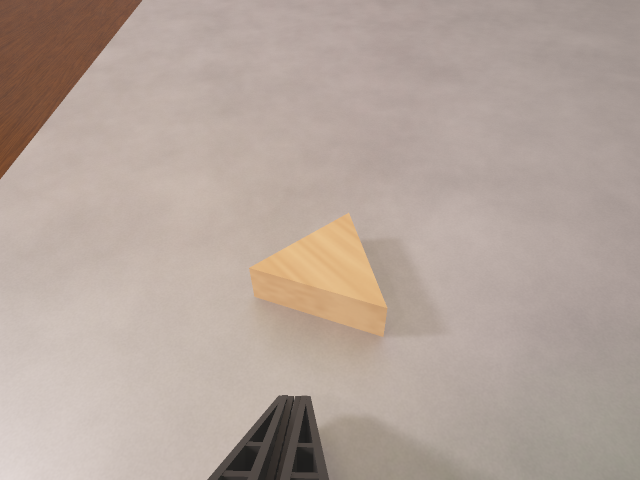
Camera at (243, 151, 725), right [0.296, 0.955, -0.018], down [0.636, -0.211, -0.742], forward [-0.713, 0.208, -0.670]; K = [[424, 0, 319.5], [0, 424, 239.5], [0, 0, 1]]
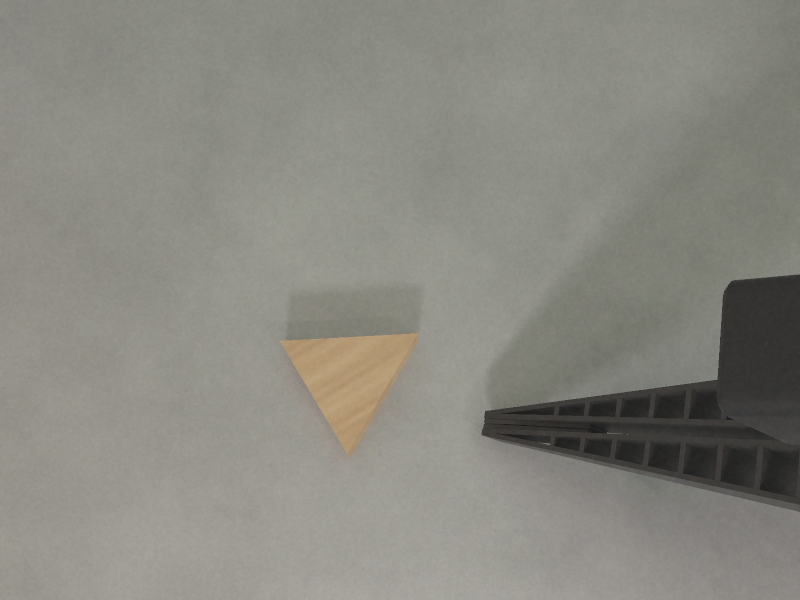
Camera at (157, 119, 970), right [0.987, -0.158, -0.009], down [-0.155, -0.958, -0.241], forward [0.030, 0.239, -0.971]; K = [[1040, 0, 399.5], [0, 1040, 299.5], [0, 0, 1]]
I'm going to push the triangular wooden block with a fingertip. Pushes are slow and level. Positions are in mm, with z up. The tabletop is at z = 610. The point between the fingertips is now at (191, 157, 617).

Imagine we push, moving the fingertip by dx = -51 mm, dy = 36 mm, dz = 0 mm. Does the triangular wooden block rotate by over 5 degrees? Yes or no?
Yes

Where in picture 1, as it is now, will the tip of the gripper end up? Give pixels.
(354, 256)

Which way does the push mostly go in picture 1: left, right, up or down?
up

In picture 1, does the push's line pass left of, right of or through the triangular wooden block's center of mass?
Right of it
